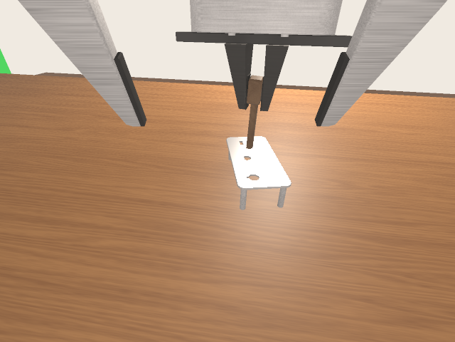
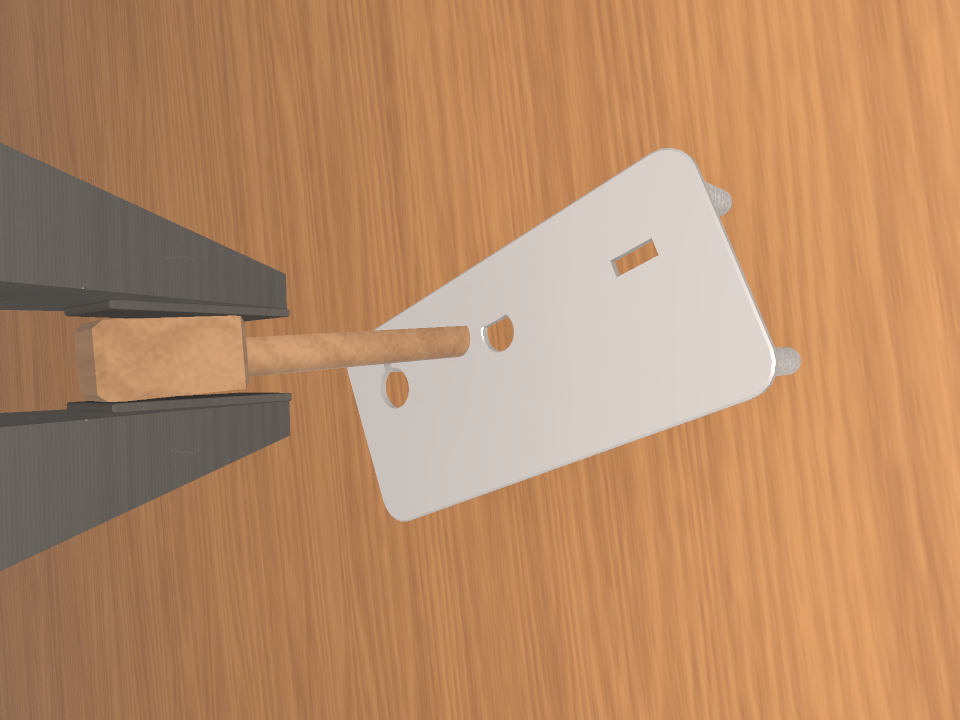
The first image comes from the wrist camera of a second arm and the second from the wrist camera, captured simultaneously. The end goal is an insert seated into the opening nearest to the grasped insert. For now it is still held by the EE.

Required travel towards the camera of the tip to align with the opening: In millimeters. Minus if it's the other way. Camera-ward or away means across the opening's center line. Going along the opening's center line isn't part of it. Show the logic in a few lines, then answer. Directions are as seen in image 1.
Image 1: tip at (248, 146), opening at (246, 158)
Image 2: tip at (457, 337), opening at (497, 332)
Let g be the gap along the axis, d the offset away from image 1's camera, and s the offset to the right in image 1
s ≈ 1.1 mm
In image 1 it looks 10.3 mm out along the axis: 0.87 g + 0.49 d = 10.3
In image 2 it looks 7.4 mm out along the axis: 0.62 g - 0.77 d - 0.15 s = 7.4
Solving: g = 12.0 mm, d = -0.2 mm
Final answer: -0.2

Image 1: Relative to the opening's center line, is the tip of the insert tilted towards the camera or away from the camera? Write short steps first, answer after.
If it were straight, the insert would be seen about 63° from end-on
It's seen about 55° from end-on
Its tail end leans 63 - 55 = 8° towards the camera, so its tip points away from the camera
Final answer: away

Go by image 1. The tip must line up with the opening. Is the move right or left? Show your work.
Tip at (248, 146), opening at (246, 158)
Gap along the axis ≈ 12.0 mm
Pushed straight in, it lands at (248, 158)
Its miss has a component of 1.2 px right
Scale that way ≈ 1.08 px/mm
Offset = 1.2 / 1.08 = 1.1 mm
Final answer: left

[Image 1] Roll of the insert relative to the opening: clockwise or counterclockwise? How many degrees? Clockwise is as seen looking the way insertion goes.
20° clockwise

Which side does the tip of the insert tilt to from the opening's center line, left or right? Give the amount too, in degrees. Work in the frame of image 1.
2° left

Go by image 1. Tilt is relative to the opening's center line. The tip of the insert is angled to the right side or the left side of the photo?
It is angled to the left side.
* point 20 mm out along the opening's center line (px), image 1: (248, 138)
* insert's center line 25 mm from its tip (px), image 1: (251, 121)
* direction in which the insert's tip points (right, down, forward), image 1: [-0.03, 0.75, 0.66]
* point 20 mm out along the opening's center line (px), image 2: (426, 331)
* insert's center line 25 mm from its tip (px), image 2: (339, 345)
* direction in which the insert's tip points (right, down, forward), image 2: [0.73, -0.07, 0.68]
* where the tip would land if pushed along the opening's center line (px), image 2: (497, 337)
